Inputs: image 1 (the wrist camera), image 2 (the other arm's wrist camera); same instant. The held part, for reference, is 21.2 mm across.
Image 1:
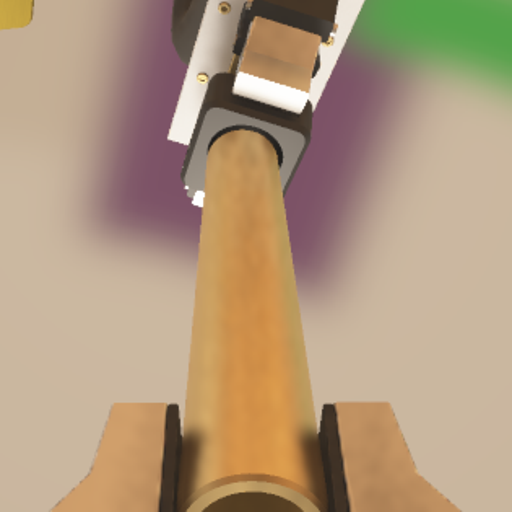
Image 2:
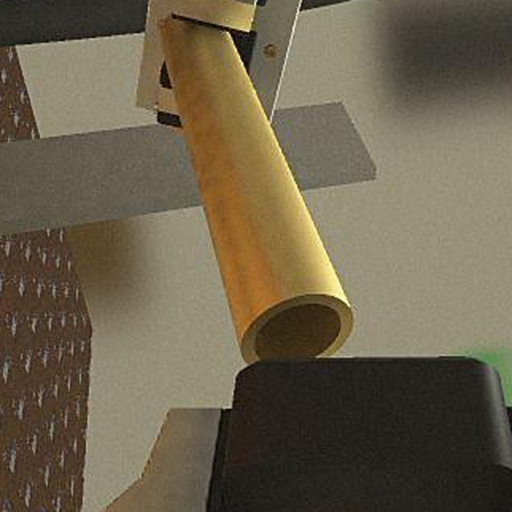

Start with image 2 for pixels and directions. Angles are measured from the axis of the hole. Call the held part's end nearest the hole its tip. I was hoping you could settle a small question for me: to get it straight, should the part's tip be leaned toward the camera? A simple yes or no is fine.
No
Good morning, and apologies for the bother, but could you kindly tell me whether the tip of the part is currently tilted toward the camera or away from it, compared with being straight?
Toward
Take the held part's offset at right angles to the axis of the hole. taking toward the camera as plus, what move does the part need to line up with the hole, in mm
-1.4 mm
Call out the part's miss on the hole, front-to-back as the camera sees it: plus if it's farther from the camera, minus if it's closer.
-1.4 mm
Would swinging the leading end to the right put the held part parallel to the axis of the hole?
No
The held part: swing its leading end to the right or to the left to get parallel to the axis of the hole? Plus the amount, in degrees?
19° left
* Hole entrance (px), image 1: (245, 155)
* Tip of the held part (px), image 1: (242, 163)
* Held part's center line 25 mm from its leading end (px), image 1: (243, 201)
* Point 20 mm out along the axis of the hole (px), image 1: (237, 198)
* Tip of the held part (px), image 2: (298, 335)
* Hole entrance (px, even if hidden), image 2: (347, 413)
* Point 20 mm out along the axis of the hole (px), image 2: (347, 314)
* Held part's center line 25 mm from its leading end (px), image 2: (265, 242)
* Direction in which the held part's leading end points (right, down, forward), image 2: [0.33, 0.57, -0.76]
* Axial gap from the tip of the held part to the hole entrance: 14.0 mm
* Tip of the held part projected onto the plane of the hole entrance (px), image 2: (294, 408)
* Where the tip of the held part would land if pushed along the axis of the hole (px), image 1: (247, 133)
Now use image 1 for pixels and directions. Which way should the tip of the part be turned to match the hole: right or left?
Right
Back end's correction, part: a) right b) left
b
